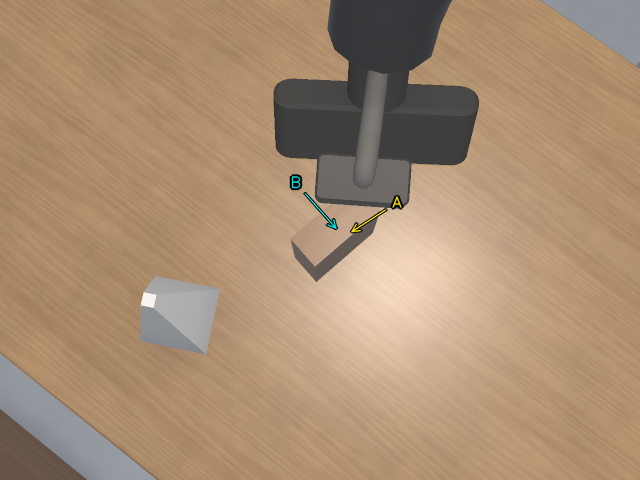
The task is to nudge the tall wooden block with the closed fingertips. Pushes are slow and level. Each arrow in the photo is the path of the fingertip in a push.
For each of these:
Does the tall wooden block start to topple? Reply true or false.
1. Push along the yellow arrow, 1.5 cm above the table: false
